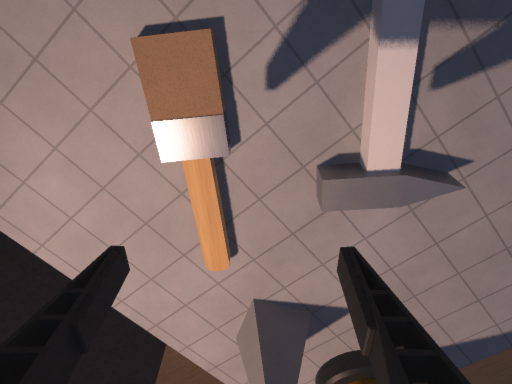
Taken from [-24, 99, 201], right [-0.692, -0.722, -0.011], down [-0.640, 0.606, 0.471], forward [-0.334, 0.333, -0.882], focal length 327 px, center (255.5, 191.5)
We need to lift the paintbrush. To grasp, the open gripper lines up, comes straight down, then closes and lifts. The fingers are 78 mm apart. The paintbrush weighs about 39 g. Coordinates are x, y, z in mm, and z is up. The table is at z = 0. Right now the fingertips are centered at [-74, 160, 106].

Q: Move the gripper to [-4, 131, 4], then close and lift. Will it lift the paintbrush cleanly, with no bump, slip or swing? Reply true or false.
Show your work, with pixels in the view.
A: Open fingertips: [119, 33] and [262, 33]
Their height above the table: 4 mm
Way in: clear.
The fingers overlap it by 8 mm from their tips.
Width at the pads: 42 mm
Once gripped, the pads press on it head-on.
Weight: about 39 g
Center of mass: [196, 149], 65 mm horizontally from the middle of where it's gripped
The pads can hold that.
Answer: true
